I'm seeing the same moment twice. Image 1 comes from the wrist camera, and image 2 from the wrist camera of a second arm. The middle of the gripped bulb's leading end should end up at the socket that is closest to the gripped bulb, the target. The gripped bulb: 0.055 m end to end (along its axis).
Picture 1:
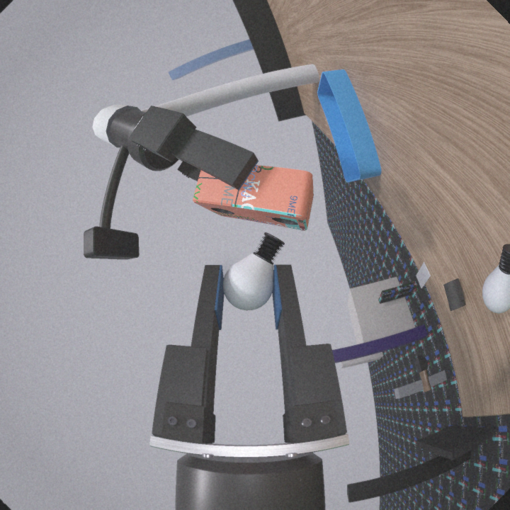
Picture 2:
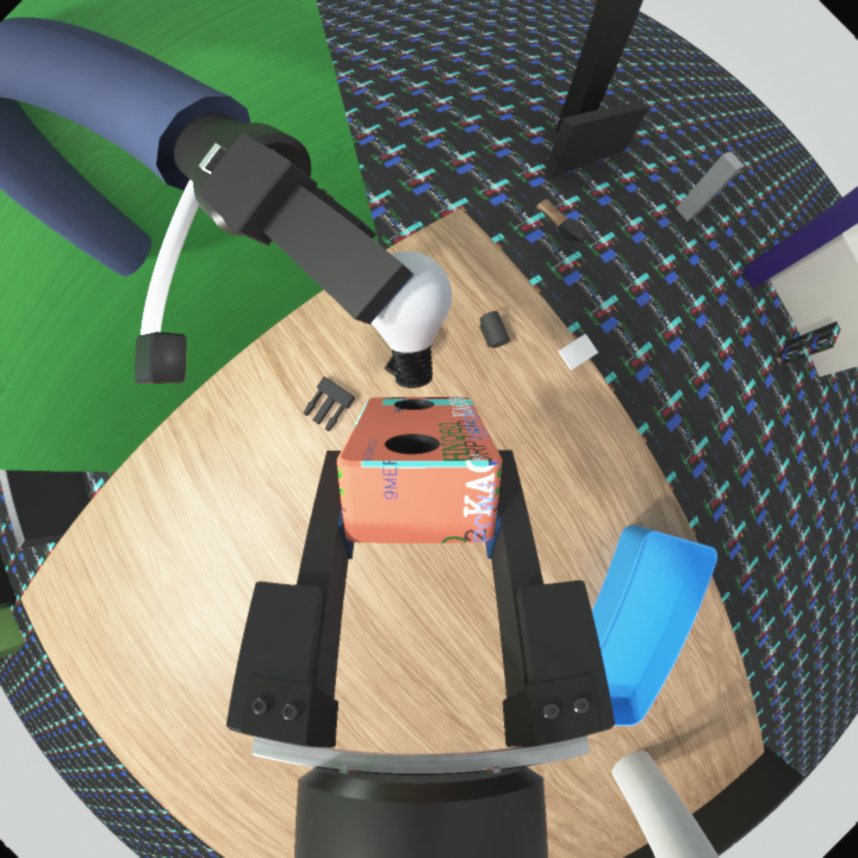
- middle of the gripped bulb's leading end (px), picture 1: (275, 237)
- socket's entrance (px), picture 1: (285, 221)
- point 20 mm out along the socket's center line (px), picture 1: (279, 249)
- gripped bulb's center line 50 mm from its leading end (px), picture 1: (239, 299)
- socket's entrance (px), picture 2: (414, 404)
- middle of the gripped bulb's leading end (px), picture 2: (414, 379)
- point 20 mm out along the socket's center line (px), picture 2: (413, 361)
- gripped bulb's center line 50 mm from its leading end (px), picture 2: (404, 265)
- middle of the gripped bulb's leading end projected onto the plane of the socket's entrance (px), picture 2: (414, 407)
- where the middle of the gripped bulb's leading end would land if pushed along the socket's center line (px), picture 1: (278, 220)

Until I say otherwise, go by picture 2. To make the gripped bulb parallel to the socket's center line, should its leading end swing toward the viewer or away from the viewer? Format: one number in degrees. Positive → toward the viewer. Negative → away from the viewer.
16.6

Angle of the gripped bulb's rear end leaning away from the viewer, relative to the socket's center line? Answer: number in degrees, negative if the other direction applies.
-16.6

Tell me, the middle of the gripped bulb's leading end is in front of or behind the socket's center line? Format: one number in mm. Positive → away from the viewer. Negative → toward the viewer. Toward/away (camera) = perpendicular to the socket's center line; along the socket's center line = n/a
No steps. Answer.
-4.6

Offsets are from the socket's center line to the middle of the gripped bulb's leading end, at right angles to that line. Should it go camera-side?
No.

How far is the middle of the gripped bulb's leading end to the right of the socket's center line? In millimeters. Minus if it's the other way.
0.0

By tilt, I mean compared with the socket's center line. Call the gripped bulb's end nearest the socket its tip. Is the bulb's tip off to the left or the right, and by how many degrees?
The right, 4.1°

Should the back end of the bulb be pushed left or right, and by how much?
Right, 4.1°
